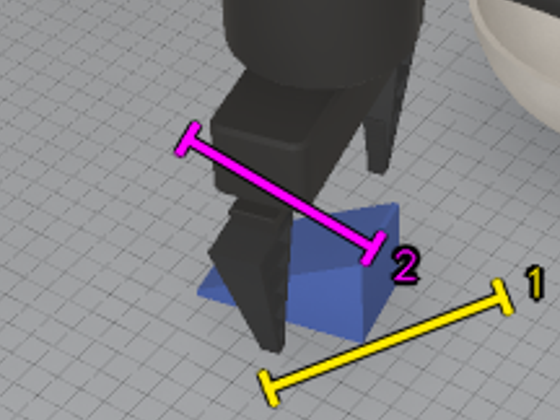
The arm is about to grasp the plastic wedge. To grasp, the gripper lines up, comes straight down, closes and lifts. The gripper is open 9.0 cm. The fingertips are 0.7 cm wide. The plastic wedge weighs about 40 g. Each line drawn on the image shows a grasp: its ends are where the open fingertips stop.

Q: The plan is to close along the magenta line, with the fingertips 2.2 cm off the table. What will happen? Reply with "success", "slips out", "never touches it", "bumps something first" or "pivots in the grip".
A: bumps something first
